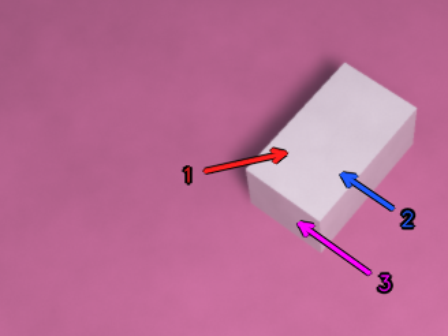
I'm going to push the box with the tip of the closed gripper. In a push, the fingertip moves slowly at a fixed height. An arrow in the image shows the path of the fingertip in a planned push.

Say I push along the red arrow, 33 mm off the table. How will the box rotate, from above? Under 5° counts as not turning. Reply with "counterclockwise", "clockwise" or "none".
counterclockwise
